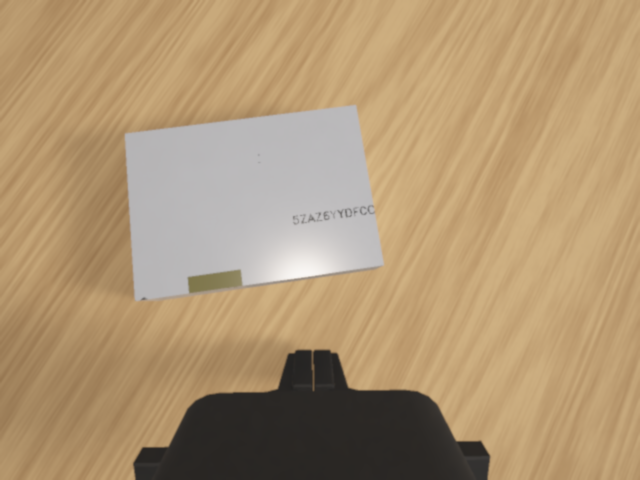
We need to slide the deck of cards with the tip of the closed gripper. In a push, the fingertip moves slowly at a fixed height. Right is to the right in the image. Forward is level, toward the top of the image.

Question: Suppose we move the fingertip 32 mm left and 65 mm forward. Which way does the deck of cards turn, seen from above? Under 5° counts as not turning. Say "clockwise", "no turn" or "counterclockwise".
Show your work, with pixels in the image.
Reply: The push goes from [312, 366] to [235, 197].
In the image, it goes mostly up.
The center of mass is at [255, 204].
The push's line passes left of the center of mass.
Pushing up, left of the center of mass, turns it clockwise.
Answer: clockwise

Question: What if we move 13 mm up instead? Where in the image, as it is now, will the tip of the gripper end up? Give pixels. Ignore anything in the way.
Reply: [313, 373]

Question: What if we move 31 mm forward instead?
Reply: [313, 283]
